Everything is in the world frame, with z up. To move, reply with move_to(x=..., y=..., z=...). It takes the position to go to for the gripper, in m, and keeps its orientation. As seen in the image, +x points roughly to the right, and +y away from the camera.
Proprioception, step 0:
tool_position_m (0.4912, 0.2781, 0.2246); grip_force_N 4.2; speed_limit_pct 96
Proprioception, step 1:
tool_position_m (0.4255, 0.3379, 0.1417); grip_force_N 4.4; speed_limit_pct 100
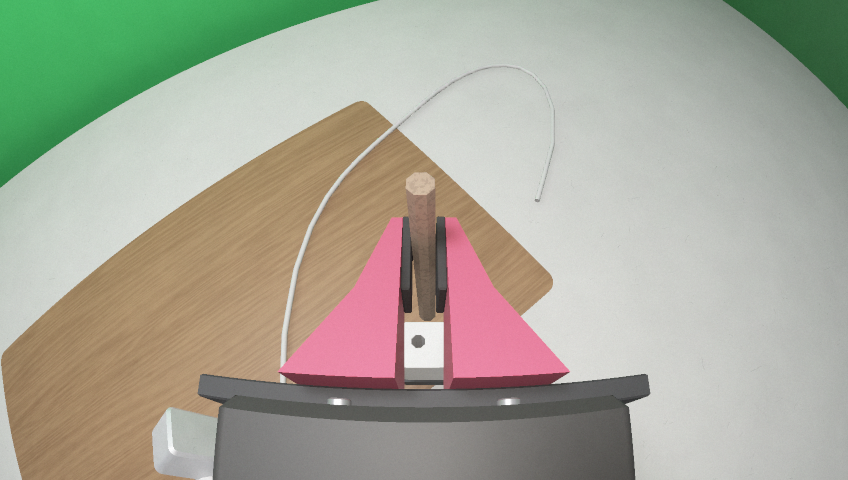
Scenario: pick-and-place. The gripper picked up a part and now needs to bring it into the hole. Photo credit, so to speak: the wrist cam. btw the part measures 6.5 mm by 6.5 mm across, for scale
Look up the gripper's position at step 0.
(0.4912, 0.2781, 0.2246)
